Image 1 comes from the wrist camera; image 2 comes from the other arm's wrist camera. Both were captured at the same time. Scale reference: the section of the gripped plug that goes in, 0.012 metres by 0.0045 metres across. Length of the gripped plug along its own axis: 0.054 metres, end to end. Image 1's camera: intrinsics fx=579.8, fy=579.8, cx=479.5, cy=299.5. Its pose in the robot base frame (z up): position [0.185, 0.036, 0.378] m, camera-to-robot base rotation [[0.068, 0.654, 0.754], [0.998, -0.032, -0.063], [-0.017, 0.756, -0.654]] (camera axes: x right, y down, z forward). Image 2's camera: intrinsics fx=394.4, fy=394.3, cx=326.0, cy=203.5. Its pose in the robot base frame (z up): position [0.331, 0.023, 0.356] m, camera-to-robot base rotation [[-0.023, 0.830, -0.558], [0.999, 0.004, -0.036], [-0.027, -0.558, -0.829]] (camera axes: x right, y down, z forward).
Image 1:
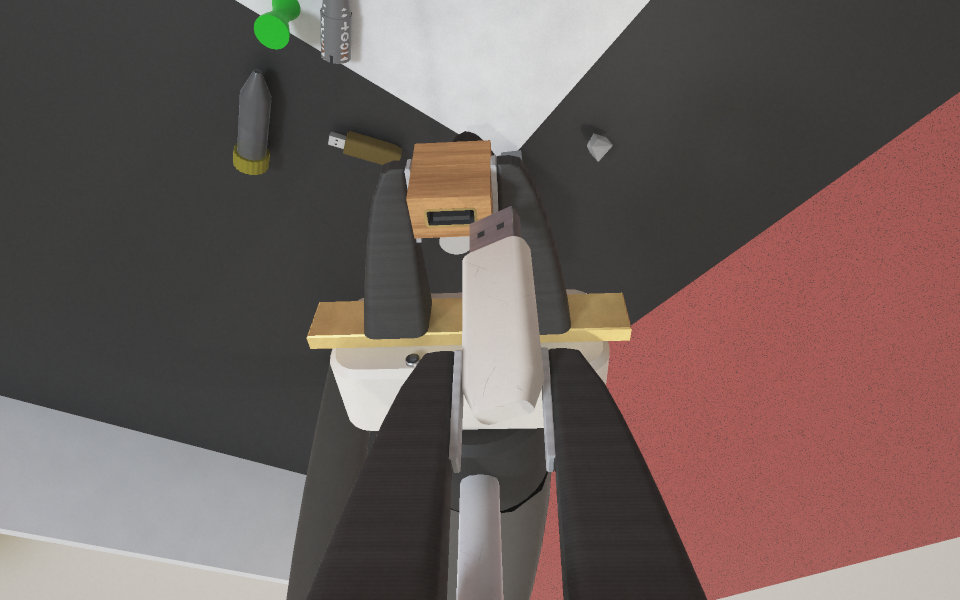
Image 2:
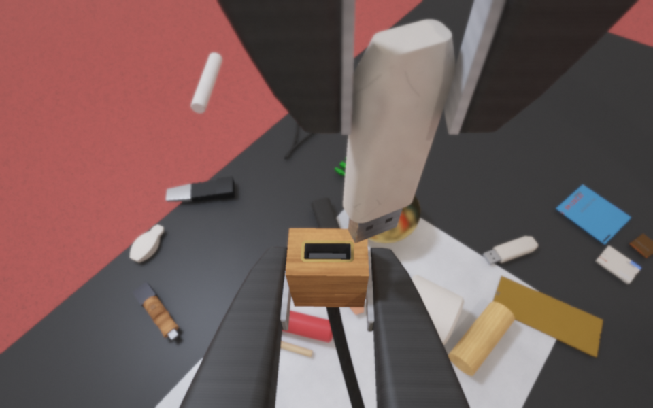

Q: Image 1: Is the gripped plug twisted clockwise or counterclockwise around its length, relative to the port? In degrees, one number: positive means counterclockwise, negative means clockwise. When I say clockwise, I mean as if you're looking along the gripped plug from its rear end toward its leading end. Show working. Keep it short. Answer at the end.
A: Across its leading end, its midline runs from (473, 229) to (515, 211)
Matched to the port, that would run from (470, 222) to (518, 218)
So it's rolled about 26° counterclockwise
Answer: 26

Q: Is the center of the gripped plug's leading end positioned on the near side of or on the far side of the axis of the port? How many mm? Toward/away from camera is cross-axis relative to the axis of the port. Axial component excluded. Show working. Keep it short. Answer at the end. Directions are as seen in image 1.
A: Image 1: leading end at (494, 220), port at (450, 217)
Image 2: leading end at (372, 228), port at (327, 251)
Let g be the gap along the axis, d the offset away from image 1's camera, and s the offset to the right in image 1
s ≈ 11.0 mm
In image 1 it looks -0.2 mm out along the axis: 0.66 g + 0.75 d - 0.04 s = -0.2
In image 2 it looks 5.1 mm out along the axis: 0.45 g - 0.88 d - 0.16 s = 5.1
Solving: g = 5.8 mm, d = -4.8 mm
Answer: near side, 4.8 mm

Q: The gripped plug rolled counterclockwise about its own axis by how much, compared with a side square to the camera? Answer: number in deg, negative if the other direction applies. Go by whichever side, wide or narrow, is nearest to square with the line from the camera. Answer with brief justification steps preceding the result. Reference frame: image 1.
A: Across its leading end, its midline runs from (473, 229) to (515, 211)
Square to the camera, that would run from (470, 221) to (518, 219)
So it's rolled about 26° counterclockwise
Answer: 26

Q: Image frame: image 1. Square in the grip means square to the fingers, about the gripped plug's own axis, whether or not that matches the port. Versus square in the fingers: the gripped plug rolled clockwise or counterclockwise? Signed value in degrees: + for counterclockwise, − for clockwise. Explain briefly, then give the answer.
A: Across its leading end, its midline runs from (473, 229) to (515, 211)
Square in the fingers, that would run from (470, 222) to (518, 218)
So it's rolled about 26° counterclockwise
Answer: 26
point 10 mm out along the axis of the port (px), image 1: (448, 244)
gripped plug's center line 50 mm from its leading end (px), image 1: (503, 395)
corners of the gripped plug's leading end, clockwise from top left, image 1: (468, 223), (511, 204), (520, 217), (477, 235)
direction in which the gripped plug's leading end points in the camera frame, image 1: [-0.02, -0.76, 0.65]
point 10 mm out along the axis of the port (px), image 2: (326, 232)
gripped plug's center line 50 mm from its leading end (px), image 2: (407, 59)
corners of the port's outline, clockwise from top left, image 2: (304, 243), (350, 243), (351, 259), (303, 259)
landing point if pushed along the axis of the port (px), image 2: (370, 239)
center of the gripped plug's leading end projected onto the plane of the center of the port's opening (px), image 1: (494, 205)

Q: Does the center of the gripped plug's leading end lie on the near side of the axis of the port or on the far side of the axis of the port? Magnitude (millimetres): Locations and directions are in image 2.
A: far side, 4.2 mm
